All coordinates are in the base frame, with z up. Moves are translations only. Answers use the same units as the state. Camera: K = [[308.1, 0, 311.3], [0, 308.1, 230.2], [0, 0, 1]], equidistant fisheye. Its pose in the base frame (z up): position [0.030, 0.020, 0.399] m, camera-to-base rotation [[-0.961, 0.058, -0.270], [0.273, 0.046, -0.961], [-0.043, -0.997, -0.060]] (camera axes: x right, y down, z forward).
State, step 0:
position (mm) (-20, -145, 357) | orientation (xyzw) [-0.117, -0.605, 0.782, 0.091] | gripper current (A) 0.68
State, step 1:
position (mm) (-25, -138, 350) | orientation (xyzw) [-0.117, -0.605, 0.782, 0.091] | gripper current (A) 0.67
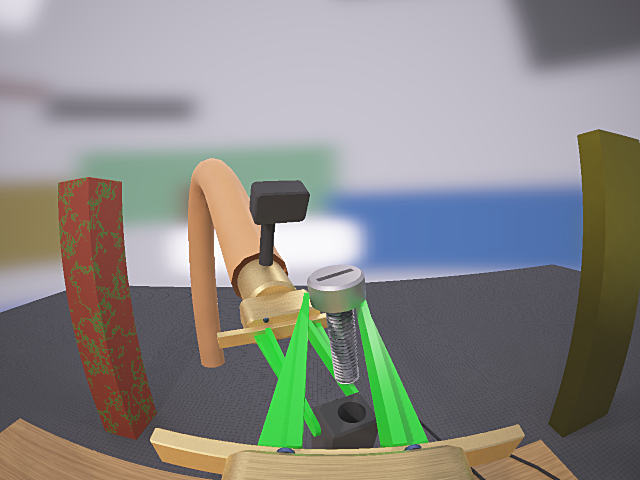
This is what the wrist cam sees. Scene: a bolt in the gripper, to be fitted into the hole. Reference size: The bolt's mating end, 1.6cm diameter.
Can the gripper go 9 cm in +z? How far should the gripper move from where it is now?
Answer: (0, 0, 90)
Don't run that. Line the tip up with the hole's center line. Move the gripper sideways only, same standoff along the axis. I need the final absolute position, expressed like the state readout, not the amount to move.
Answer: (-18, -112, 343)
